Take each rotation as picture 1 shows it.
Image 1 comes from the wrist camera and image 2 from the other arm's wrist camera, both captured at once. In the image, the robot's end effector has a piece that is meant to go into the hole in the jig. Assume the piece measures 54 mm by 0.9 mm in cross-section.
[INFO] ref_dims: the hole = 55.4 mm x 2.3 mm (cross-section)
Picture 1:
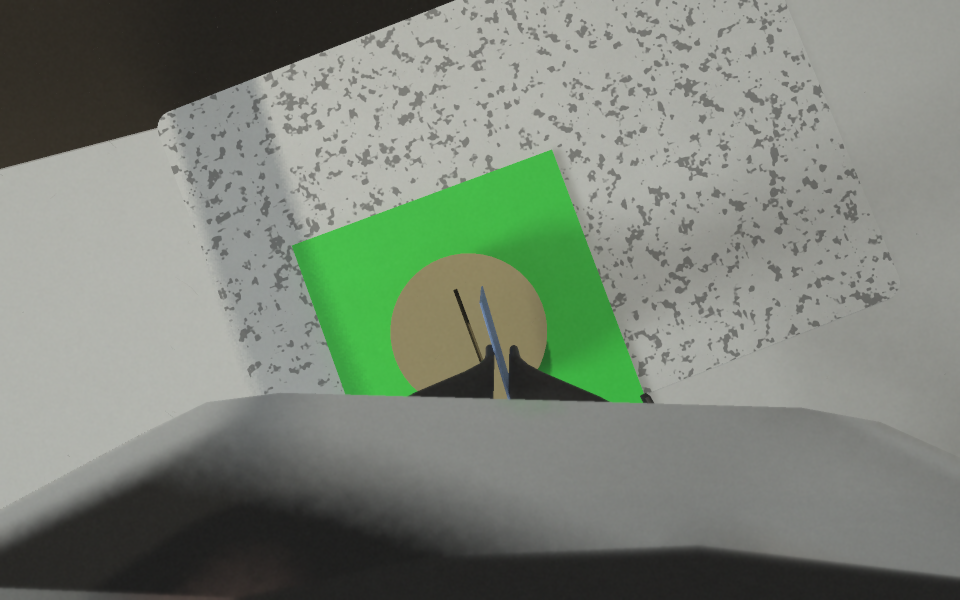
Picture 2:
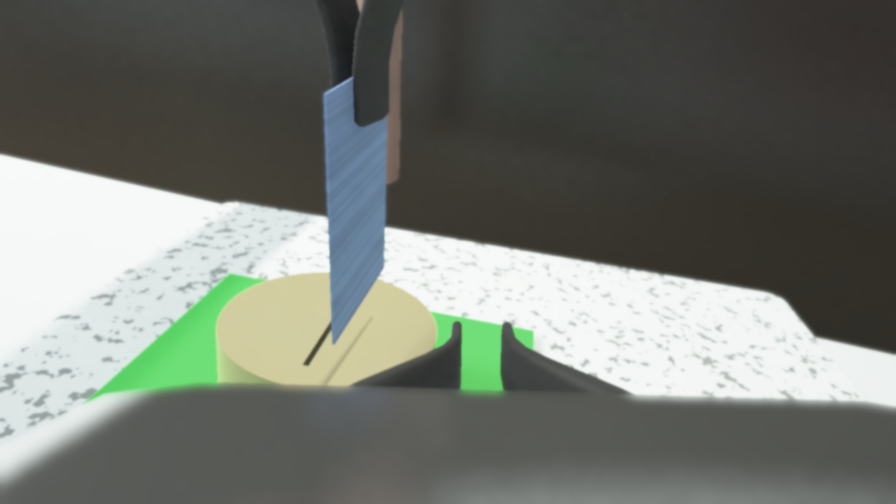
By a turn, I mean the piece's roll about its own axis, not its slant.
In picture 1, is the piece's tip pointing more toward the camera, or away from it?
away
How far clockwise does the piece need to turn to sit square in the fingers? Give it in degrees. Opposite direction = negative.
17
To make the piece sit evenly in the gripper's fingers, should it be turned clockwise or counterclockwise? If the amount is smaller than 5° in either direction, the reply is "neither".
clockwise
